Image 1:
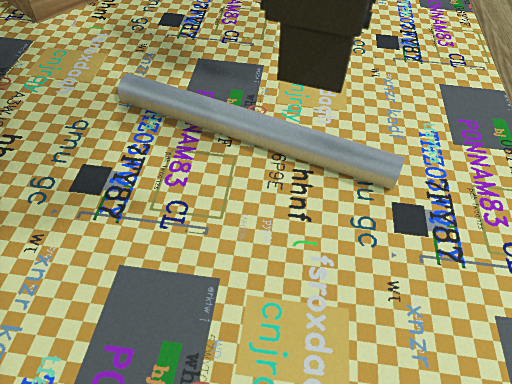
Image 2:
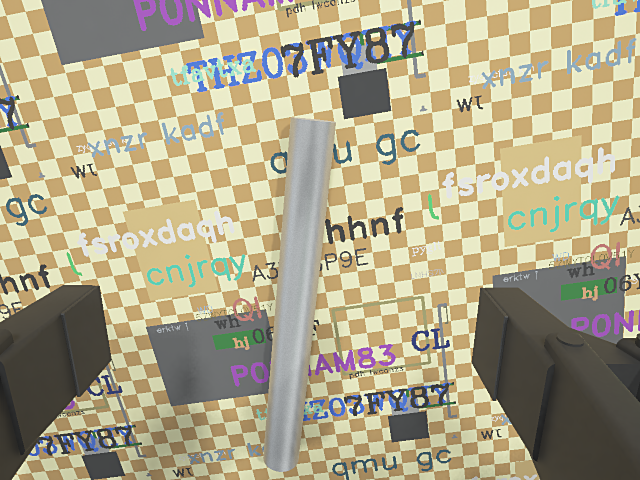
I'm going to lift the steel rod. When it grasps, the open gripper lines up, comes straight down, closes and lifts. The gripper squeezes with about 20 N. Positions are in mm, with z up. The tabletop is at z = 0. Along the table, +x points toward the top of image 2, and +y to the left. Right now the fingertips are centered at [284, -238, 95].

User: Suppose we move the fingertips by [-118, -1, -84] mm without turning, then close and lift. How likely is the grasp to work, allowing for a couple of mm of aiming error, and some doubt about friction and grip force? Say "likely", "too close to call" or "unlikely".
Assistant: too close to call
